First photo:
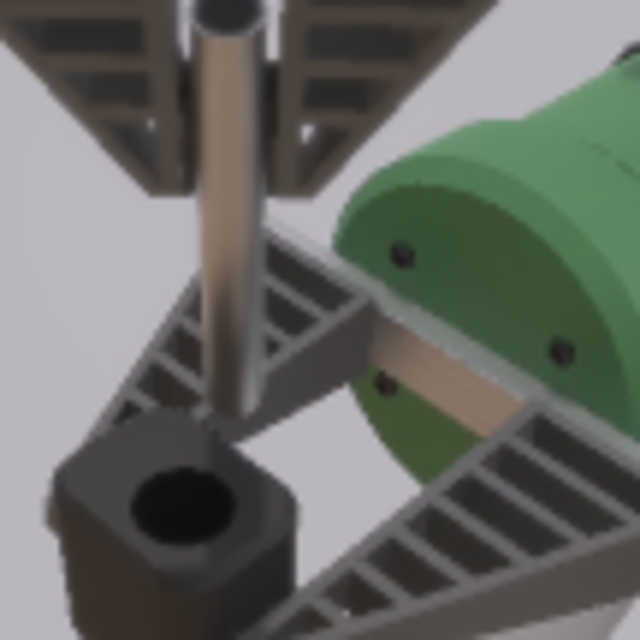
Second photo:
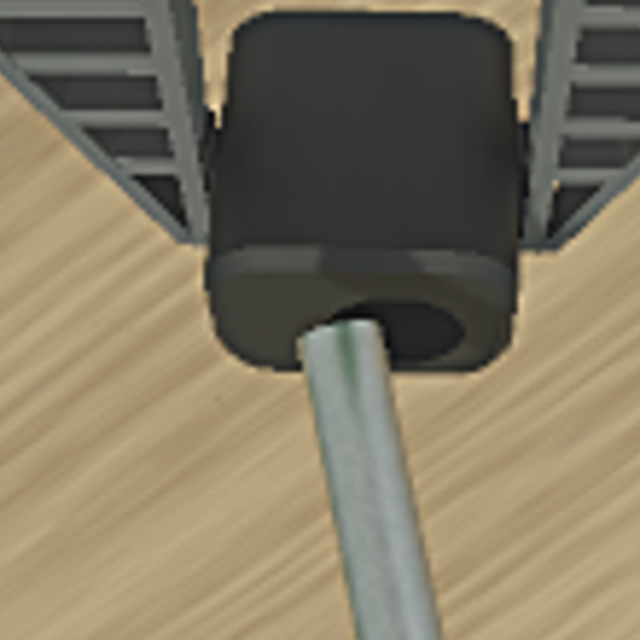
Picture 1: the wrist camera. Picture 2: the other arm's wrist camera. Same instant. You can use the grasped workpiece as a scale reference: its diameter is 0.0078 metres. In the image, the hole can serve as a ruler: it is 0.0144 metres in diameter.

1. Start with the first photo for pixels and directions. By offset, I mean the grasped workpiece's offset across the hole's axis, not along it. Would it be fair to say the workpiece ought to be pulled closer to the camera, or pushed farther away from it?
pulled
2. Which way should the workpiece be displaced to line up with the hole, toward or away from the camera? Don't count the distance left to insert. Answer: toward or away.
toward
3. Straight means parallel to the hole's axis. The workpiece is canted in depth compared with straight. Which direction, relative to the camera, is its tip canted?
Away from the camera
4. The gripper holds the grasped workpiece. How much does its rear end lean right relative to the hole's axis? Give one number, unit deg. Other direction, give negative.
0
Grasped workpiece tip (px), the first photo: (233, 392)
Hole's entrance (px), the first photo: (183, 506)
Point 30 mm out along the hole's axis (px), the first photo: (174, 341)
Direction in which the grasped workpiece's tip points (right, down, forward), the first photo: [0.01, 0.58, 0.82]
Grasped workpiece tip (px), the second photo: (339, 335)
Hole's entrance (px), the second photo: (395, 332)
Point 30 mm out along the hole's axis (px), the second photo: (387, 610)
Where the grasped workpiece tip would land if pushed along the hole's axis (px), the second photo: (343, 259)
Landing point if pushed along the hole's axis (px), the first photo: (234, 434)
